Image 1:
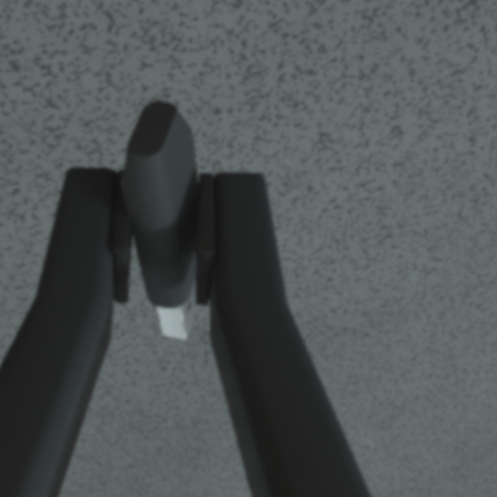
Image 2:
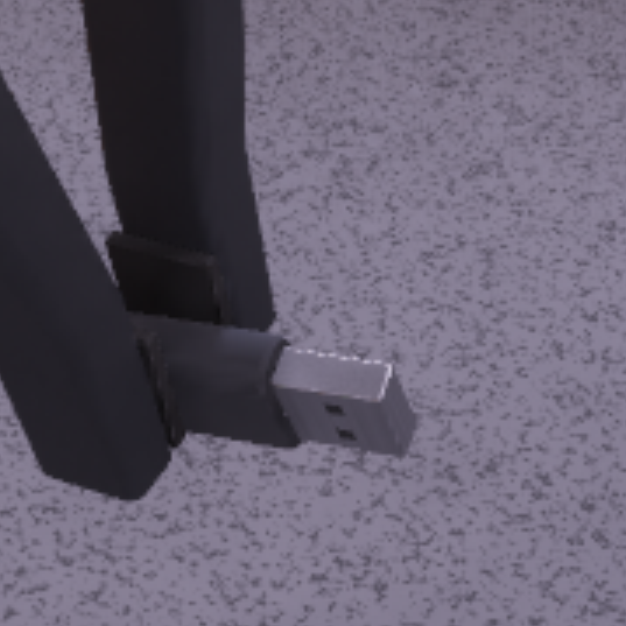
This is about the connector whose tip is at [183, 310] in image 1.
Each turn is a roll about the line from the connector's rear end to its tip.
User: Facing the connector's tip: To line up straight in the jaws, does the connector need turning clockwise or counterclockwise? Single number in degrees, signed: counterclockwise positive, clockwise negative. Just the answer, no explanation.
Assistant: -15.2
